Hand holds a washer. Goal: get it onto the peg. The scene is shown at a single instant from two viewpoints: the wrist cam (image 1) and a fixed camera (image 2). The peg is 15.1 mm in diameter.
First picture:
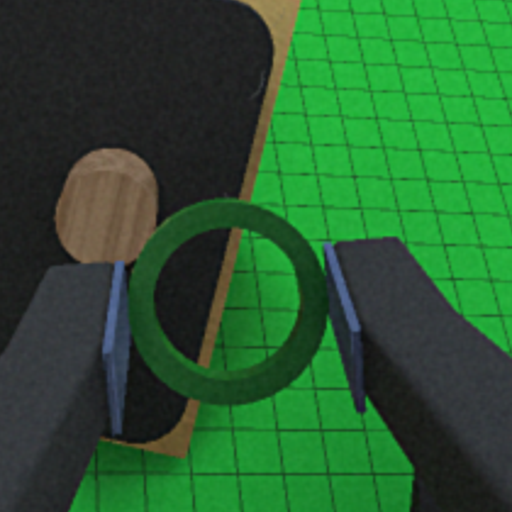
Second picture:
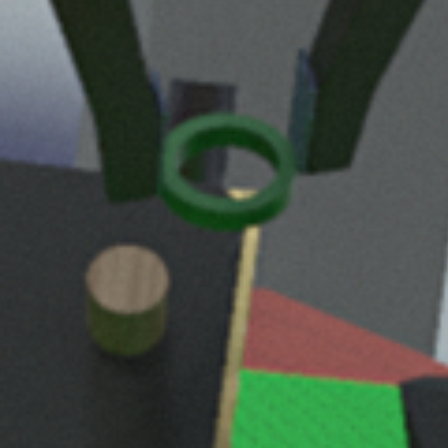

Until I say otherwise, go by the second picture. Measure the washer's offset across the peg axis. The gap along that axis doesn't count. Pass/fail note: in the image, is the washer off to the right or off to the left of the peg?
Off to the right
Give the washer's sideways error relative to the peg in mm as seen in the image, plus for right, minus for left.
+17.1 mm
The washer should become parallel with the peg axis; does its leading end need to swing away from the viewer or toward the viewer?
away
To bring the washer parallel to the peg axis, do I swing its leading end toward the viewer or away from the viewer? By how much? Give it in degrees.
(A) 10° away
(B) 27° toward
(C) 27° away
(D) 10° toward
A
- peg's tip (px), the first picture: (105, 219)
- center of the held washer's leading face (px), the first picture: (226, 296)
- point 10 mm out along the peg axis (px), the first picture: (101, 238)
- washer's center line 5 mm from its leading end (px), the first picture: (227, 302)
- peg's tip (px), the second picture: (127, 279)
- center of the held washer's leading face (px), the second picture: (226, 183)
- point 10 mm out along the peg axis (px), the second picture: (128, 250)
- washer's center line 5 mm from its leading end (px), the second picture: (227, 163)
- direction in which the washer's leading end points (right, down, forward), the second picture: [0.08, 0.70, 0.71]
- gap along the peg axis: 32.0 mm
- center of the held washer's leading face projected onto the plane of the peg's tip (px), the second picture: (218, 278)
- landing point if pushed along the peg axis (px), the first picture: (219, 227)
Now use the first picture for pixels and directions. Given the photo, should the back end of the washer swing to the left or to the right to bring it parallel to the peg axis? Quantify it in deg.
right, 1°
